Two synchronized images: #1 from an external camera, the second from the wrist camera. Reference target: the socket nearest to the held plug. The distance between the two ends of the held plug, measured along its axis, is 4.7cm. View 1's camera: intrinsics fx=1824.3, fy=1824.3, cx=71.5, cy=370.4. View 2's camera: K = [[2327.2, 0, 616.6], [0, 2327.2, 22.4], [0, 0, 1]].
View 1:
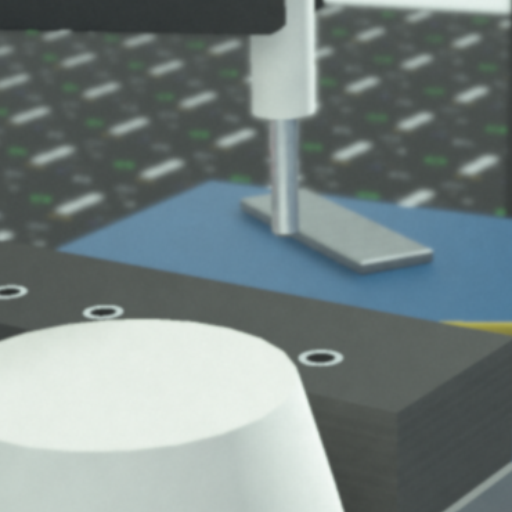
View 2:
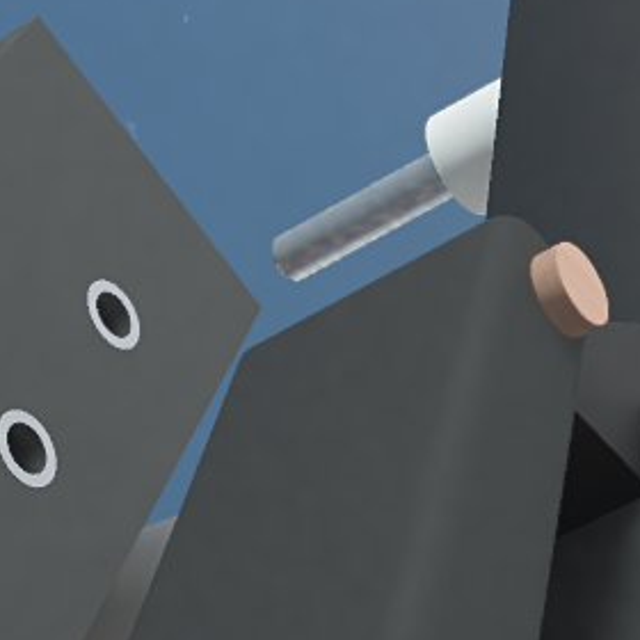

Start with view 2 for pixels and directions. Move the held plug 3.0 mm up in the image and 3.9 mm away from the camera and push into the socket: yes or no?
Yes. It's already straight, so go ahead.
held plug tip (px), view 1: [285, 234]
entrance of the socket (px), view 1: [320, 358]
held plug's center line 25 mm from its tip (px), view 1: [282, 62]
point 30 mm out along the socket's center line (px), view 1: [318, 160]
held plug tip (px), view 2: [282, 261]
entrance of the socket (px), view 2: [113, 314]
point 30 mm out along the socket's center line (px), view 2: [390, 160]
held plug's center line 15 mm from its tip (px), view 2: [429, 181]
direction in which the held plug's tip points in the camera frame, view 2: [-0.83, 0.46, 0.32]
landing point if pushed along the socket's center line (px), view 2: [107, 357]
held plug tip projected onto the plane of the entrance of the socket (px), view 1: [288, 356]
